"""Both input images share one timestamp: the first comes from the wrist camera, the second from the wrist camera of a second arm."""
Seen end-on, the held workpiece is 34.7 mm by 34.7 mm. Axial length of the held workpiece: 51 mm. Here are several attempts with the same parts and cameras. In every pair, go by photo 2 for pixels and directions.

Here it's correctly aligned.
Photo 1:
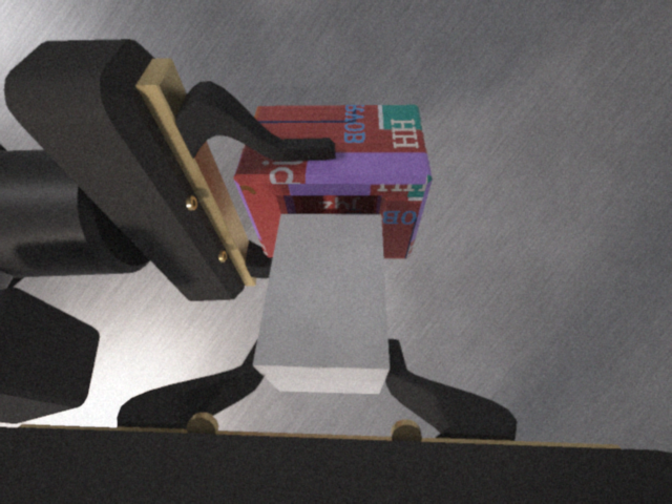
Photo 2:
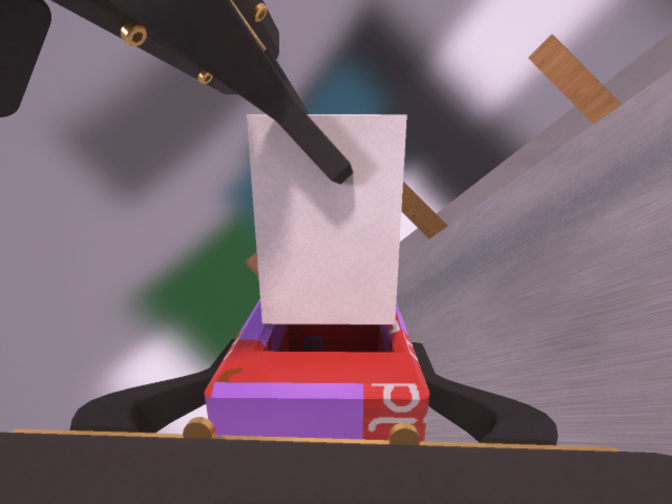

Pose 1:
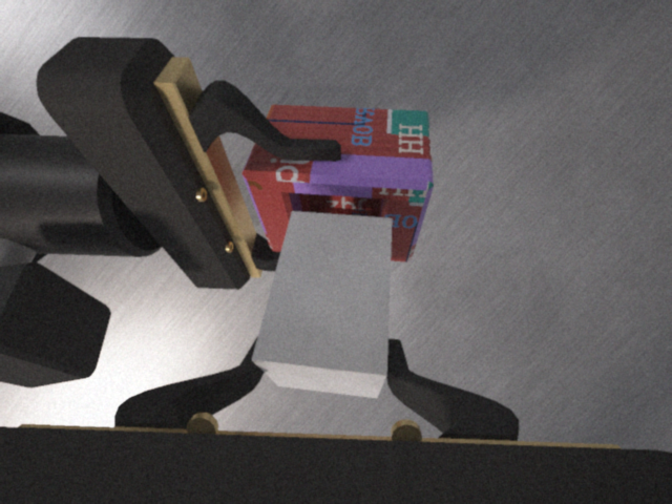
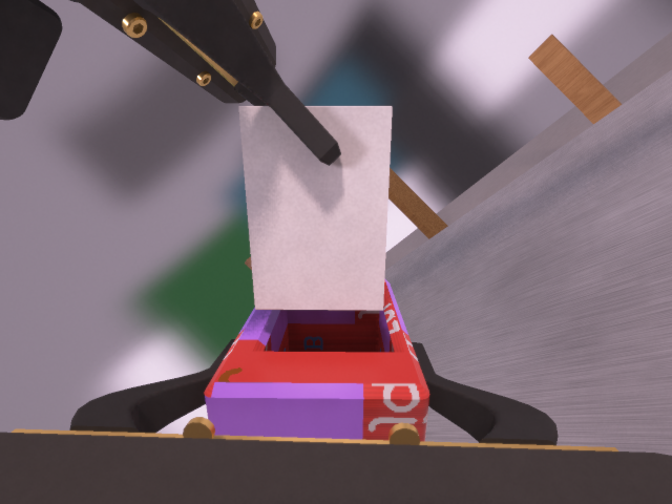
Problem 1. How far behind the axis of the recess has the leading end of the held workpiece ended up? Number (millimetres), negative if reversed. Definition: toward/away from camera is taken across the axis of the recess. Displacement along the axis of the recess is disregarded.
+3.7
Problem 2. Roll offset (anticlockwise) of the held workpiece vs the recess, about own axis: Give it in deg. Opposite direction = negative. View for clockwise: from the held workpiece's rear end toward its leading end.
0
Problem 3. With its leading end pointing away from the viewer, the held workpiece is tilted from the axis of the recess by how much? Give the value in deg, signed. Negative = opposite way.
0
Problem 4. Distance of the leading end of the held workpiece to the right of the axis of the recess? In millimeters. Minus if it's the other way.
-2.5
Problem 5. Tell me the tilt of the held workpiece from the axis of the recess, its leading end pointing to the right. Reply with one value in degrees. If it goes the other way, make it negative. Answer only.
0
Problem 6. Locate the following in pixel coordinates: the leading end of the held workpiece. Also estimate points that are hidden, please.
[323, 285]
